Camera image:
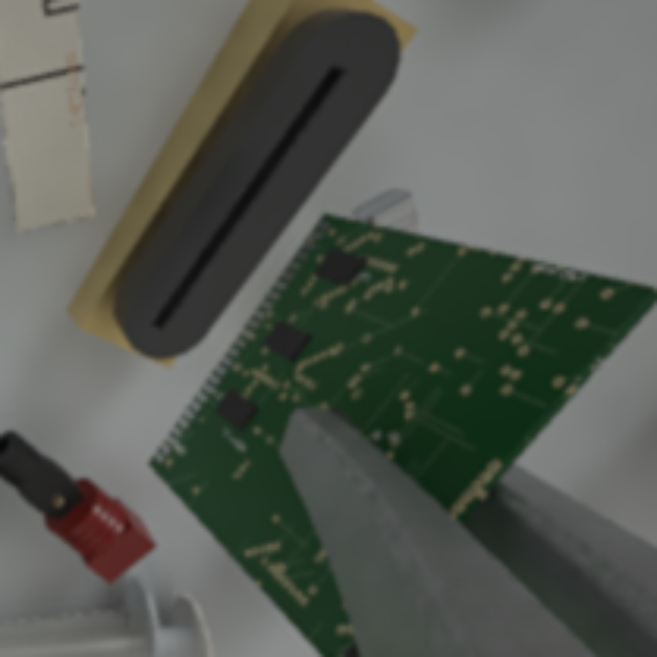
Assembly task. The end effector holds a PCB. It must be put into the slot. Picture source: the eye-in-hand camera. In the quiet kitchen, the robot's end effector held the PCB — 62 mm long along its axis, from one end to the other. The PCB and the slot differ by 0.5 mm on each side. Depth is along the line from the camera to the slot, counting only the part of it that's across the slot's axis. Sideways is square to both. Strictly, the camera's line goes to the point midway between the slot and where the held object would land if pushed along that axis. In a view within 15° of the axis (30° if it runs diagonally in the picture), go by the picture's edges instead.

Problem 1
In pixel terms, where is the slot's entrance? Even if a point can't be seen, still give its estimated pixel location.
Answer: (240, 210)

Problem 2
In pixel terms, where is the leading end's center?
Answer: (233, 347)

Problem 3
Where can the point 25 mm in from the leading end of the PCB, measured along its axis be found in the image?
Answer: (305, 391)

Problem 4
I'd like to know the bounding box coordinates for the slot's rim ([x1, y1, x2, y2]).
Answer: [151, 66, 344, 330]

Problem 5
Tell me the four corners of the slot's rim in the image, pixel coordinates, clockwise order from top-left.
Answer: (333, 66), (344, 73), (162, 330), (151, 326)

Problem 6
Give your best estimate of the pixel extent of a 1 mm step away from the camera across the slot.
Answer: 4.4

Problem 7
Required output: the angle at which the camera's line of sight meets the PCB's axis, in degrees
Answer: 32°

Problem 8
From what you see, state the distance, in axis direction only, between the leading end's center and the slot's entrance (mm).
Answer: 21 mm

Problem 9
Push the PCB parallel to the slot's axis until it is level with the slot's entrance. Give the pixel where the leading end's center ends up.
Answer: (194, 304)

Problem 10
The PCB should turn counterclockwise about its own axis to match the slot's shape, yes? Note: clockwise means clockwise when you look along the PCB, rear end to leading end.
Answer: Yes

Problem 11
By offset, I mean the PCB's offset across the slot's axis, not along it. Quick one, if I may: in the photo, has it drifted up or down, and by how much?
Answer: Down, 19 mm

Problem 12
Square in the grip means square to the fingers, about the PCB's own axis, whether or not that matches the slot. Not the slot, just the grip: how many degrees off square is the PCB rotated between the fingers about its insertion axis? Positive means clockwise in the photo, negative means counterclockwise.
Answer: 29°

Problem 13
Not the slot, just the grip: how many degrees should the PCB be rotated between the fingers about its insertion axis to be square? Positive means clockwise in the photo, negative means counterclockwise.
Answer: -29°

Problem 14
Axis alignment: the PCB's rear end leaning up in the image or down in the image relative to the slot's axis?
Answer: Up

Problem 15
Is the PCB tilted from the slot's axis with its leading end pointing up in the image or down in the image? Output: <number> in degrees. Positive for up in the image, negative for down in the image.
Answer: -9
